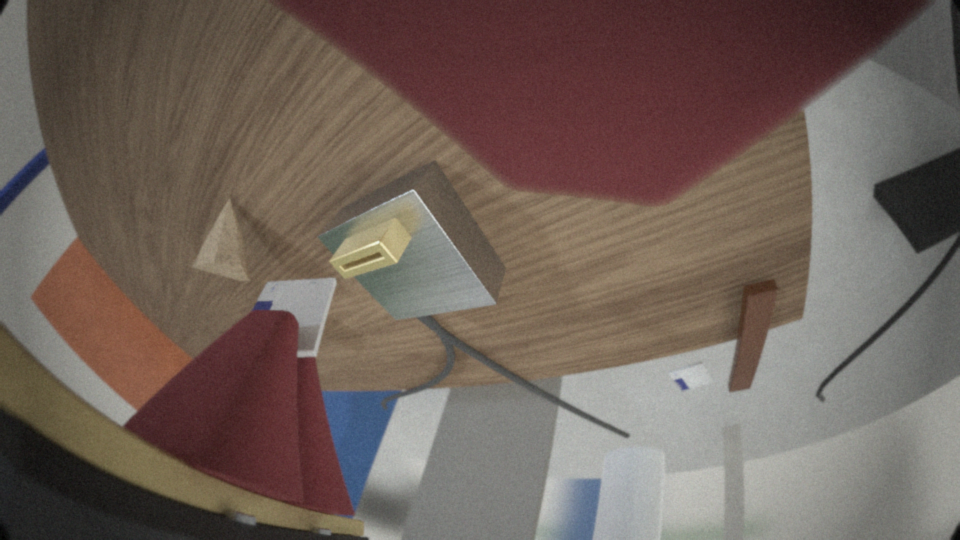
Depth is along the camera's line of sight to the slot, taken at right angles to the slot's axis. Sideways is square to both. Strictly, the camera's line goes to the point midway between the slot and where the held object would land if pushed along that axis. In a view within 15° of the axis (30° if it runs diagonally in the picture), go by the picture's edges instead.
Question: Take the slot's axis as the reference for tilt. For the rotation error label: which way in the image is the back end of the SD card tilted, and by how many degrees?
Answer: Right, 9°
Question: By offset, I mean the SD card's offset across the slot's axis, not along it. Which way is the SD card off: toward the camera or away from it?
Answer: Toward the camera, 7.4 mm.
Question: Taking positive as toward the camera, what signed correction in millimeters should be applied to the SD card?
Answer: -7.4 mm
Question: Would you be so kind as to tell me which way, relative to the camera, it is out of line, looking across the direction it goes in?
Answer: Toward the camera
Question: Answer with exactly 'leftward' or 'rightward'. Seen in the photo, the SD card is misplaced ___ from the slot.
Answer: leftward
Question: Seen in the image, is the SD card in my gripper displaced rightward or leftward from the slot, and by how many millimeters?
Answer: Leftward, 13.3 mm
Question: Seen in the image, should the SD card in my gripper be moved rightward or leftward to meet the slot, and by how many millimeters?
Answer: Rightward, 13.3 mm
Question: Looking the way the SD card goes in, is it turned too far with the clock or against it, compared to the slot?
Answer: With it
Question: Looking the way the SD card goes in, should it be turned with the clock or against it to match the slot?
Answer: Against it
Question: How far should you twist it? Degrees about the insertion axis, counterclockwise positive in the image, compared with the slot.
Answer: +32
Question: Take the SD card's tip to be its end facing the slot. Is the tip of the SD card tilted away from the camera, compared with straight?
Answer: Yes
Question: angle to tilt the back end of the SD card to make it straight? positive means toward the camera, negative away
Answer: -26°
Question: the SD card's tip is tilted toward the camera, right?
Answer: no
